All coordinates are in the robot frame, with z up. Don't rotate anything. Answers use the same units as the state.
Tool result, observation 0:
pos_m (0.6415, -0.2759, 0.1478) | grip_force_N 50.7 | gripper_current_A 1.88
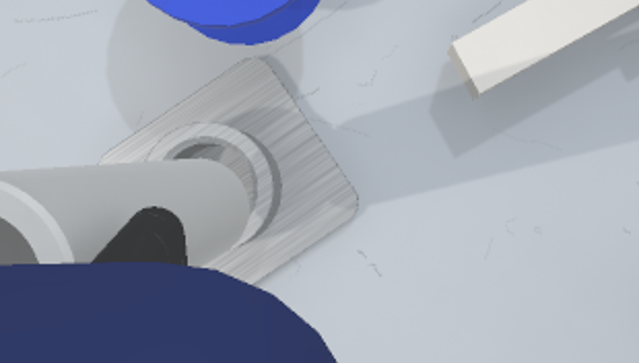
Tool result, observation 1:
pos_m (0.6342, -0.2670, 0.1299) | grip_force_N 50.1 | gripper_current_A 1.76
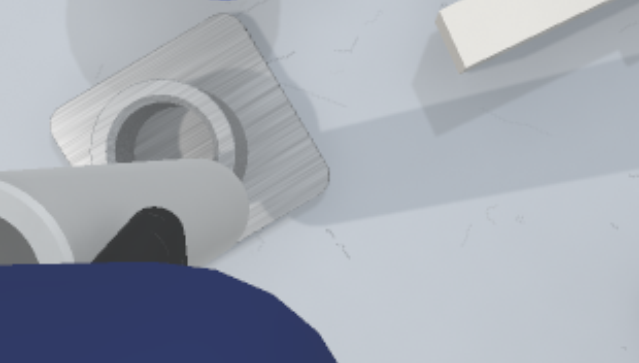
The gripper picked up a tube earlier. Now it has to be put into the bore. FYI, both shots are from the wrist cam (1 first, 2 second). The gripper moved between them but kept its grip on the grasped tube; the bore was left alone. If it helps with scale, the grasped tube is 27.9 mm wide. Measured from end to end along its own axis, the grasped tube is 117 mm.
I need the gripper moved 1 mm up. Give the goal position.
(0.6342, -0.2670, 0.1309)
